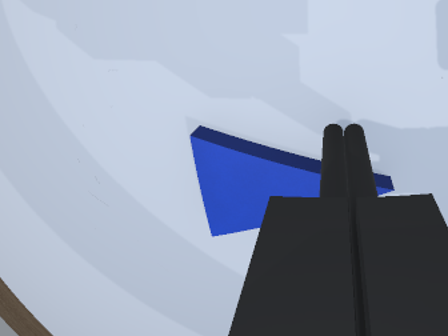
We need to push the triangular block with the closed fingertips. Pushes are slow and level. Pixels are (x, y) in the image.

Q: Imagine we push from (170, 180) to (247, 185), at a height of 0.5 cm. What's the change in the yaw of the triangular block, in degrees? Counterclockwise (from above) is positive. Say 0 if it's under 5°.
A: 0
